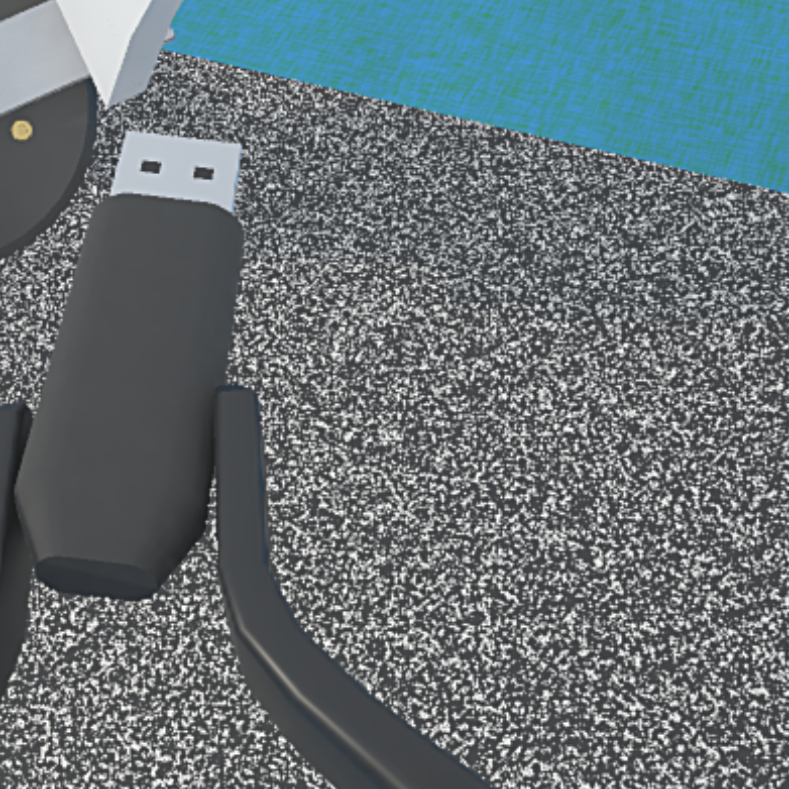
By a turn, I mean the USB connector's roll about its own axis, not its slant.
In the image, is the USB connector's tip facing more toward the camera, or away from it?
Away

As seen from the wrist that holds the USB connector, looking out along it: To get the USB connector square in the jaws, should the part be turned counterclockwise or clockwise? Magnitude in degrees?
Counterclockwise, 10.1°
